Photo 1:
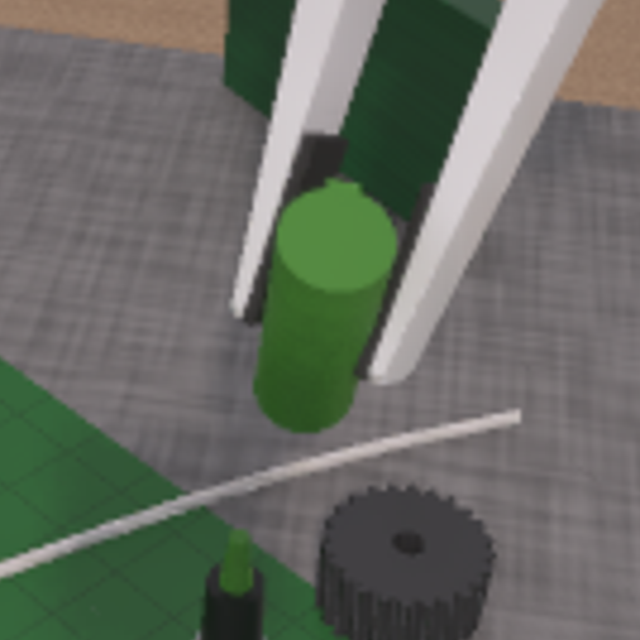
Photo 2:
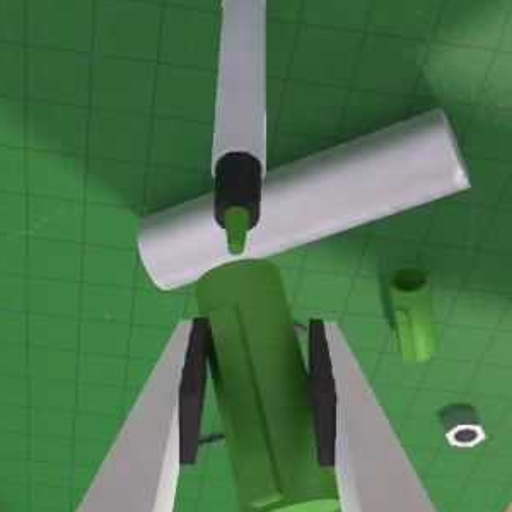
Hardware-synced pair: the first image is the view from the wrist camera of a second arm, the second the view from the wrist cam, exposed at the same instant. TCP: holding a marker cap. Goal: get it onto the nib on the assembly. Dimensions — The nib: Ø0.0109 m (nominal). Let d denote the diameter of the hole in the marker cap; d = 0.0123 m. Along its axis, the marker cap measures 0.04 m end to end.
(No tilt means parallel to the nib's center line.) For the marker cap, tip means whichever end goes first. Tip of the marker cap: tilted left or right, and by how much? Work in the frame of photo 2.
Left by 14°

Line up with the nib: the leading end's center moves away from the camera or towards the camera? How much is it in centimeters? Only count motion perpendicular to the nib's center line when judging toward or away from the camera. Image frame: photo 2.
1.34 cm away

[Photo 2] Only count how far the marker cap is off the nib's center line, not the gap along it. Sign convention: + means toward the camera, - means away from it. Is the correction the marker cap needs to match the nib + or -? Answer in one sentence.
The correction is -.

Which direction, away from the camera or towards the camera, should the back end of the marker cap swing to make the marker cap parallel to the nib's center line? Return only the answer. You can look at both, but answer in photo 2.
towards

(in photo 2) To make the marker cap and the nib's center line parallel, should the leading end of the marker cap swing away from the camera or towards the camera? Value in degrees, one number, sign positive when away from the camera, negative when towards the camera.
18
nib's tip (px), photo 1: (240, 535)
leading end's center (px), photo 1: (303, 389)
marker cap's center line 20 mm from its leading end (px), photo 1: (318, 320)
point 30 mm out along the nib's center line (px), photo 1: (253, 385)
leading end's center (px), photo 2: (236, 279)
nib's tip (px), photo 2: (235, 249)
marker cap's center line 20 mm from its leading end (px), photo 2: (262, 388)
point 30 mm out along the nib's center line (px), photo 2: (231, 367)
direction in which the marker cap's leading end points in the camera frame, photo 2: [-0.21, -0.81, 0.55]
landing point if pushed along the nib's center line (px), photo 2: (238, 200)
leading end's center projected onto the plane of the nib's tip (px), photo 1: (291, 492)

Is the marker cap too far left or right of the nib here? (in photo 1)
right

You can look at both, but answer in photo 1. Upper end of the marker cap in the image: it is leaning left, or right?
right

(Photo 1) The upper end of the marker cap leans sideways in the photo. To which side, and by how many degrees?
Right, 2°
